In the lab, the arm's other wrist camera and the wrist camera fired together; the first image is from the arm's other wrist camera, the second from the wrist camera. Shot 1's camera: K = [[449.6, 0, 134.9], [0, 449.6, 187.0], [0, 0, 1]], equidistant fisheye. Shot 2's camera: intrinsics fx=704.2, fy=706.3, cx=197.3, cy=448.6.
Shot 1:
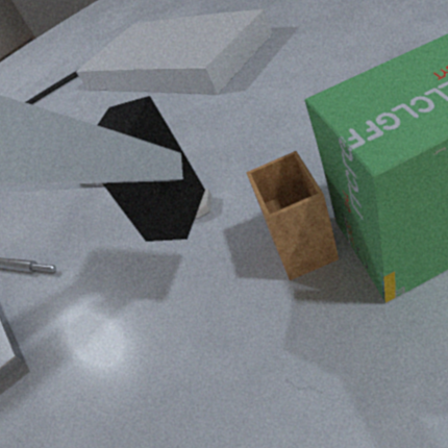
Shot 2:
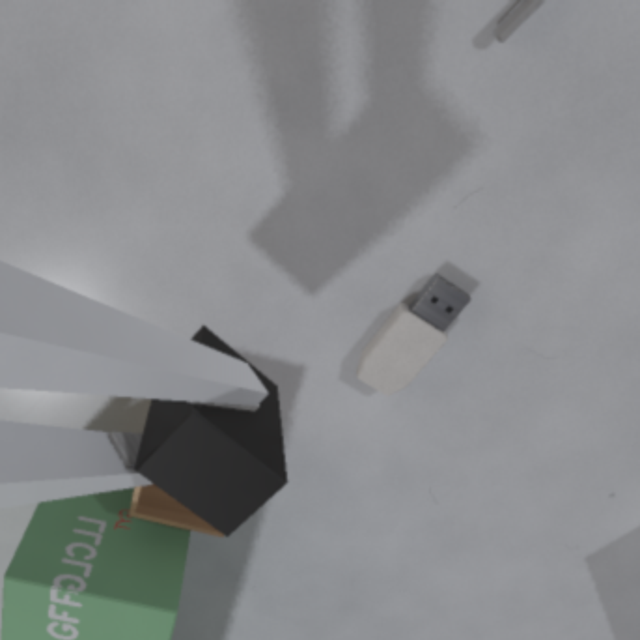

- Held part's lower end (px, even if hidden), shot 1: (176, 216)
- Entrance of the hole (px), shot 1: (282, 182)
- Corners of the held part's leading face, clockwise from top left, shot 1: (167, 196), (204, 191), (187, 239), (148, 241)
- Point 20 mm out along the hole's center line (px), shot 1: (268, 141)
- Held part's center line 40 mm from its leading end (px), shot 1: (123, 136)
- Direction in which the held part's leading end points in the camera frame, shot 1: [0.49, 0.70, 0.52]
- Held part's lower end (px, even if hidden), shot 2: (217, 379)
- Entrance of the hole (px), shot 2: (183, 497)
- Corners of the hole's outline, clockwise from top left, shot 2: (146, 460), (235, 481), (219, 532), (135, 512)
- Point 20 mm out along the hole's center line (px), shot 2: (175, 542)
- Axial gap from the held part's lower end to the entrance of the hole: 4.7 mm
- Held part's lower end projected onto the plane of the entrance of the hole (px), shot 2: (218, 371)
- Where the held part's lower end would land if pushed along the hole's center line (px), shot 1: (181, 224)

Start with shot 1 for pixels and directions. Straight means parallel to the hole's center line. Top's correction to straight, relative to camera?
2° toward the camera.

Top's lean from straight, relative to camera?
2° away from the camera.

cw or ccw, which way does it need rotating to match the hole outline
ccw

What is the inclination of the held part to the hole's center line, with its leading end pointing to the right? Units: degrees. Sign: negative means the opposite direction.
+3
